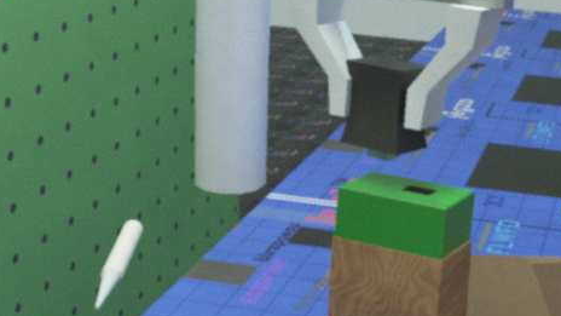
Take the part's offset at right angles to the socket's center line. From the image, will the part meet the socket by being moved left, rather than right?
No
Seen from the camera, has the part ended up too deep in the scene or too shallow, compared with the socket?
Too deep
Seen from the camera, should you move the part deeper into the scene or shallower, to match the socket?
Shallower
